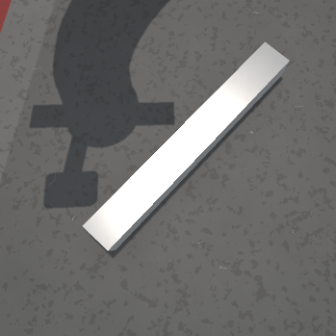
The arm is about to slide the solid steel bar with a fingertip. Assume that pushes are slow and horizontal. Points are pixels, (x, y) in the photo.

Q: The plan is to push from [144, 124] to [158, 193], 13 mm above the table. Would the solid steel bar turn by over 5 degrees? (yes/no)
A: yes
